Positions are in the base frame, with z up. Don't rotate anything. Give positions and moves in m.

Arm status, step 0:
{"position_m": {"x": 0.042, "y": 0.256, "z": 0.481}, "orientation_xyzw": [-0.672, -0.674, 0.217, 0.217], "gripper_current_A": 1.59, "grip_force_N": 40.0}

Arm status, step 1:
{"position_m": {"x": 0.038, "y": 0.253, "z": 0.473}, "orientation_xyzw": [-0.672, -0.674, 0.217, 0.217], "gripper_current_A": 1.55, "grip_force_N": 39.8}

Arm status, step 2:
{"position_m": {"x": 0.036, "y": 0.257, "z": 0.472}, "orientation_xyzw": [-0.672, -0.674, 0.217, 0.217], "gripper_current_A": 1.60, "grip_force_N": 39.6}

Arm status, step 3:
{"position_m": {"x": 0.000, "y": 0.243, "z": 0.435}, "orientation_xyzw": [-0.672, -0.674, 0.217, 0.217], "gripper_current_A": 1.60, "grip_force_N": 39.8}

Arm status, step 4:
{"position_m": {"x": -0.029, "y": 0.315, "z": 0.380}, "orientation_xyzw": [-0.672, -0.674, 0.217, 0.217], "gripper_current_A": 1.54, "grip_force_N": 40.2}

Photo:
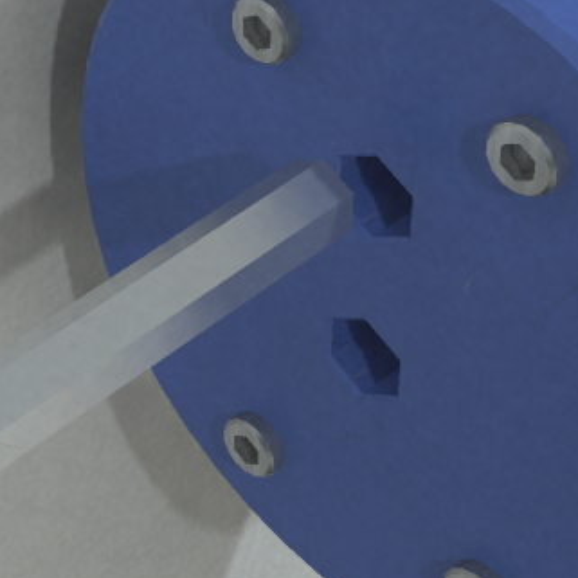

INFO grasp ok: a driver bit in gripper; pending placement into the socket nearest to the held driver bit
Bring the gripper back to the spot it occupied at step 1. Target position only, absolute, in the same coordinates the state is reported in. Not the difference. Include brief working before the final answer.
Now at {"x": -0.029, "y": 0.315, "z": 0.380}
Move by {"x": 0.067, "y": -0.062, "z": 0.093}
x: -0.029 + 0.067 = 0.038
y: 0.315 - 0.062 = 0.253
z: 0.380 + 0.093 = 0.473
So: {"x": 0.038, "y": 0.253, "z": 0.473}
